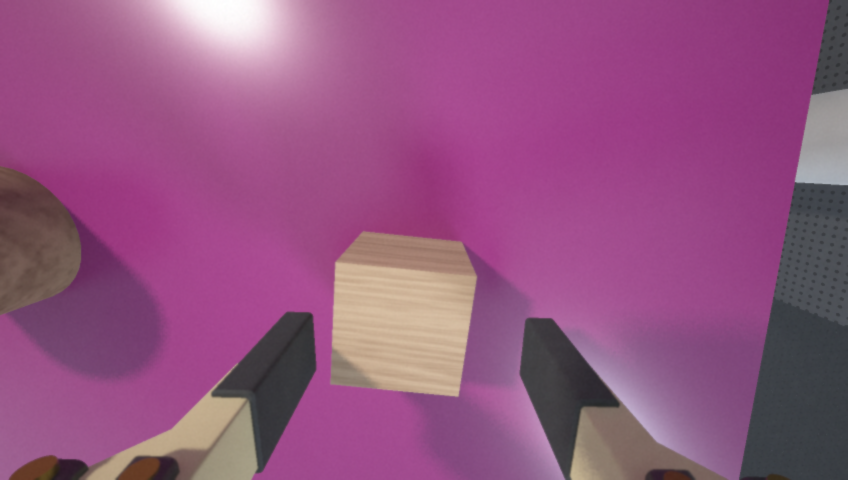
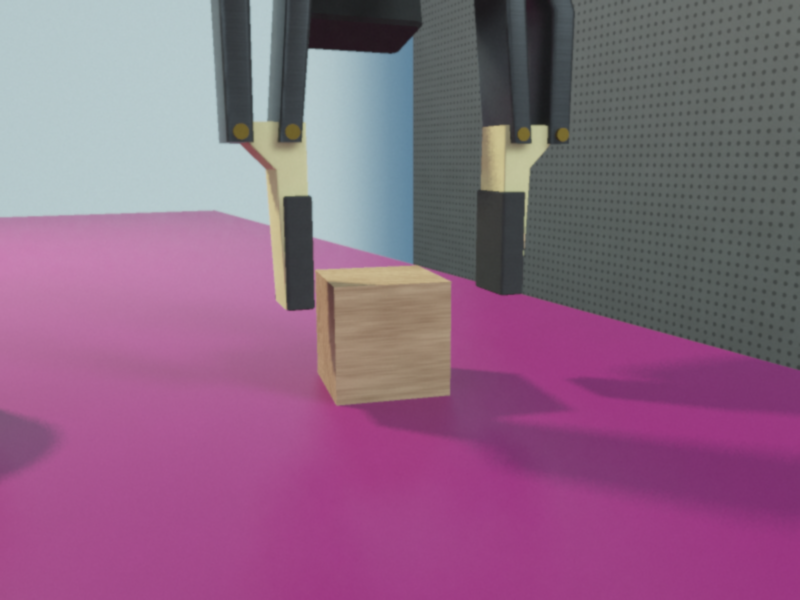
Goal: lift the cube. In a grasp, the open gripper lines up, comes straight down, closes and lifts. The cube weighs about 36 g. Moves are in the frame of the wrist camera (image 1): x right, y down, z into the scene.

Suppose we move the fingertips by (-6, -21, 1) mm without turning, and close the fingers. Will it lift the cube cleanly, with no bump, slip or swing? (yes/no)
yes

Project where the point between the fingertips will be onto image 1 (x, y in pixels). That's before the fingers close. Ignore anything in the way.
(400, 279)

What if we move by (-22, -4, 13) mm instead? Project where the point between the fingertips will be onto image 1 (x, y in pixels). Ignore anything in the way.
(357, 320)

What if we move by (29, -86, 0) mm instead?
(511, 72)

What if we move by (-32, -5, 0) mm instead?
(317, 329)

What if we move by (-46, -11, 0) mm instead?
(271, 308)

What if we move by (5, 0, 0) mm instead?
(434, 344)
